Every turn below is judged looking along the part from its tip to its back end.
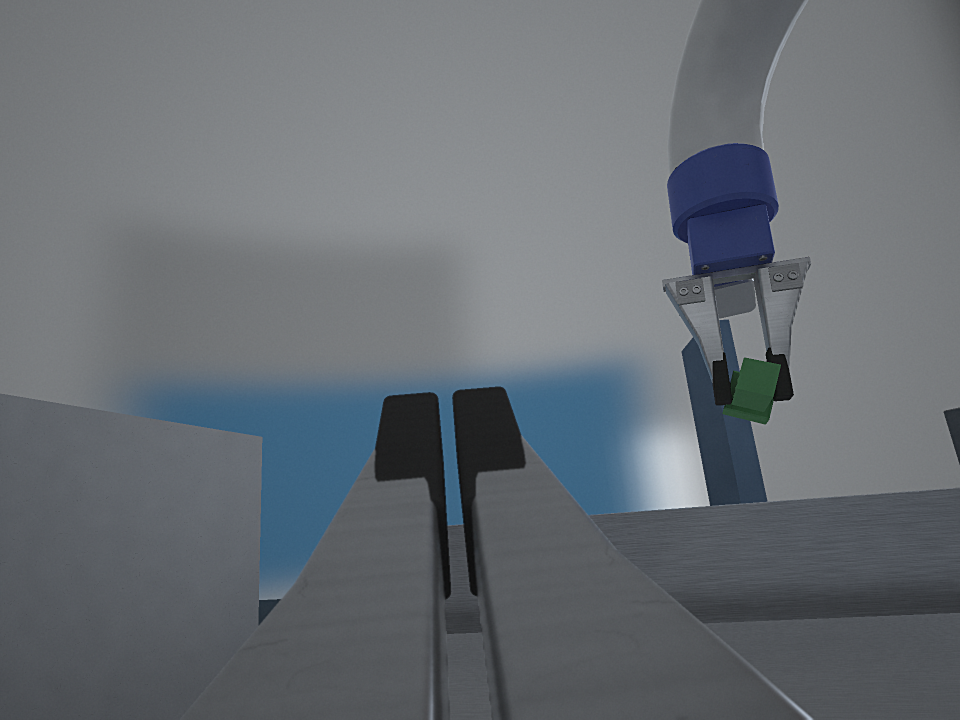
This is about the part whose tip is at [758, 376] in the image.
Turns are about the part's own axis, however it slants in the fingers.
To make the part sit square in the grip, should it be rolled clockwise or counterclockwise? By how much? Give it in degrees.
counterclockwise, 20 degrees
